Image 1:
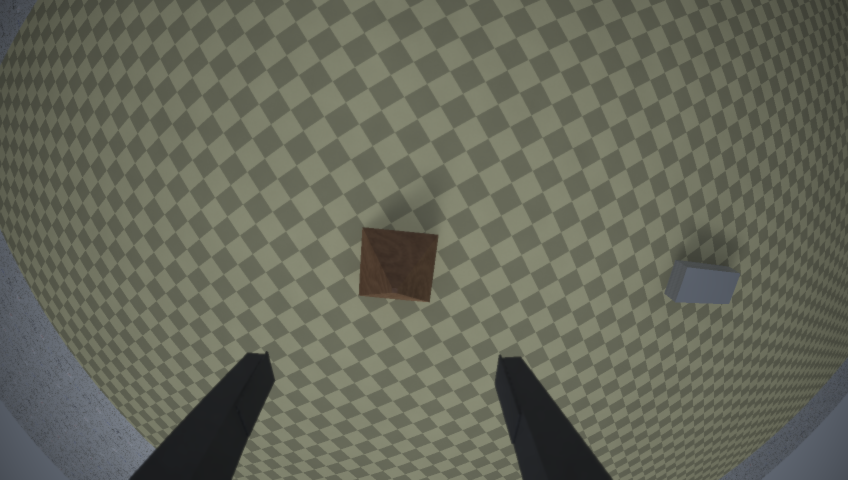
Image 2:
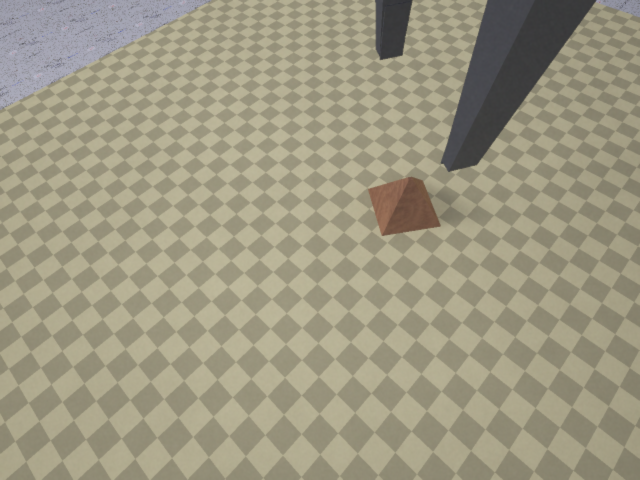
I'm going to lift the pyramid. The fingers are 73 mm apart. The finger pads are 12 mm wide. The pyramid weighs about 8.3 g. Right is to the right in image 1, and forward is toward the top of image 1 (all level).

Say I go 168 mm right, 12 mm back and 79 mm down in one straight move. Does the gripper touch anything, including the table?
Yes
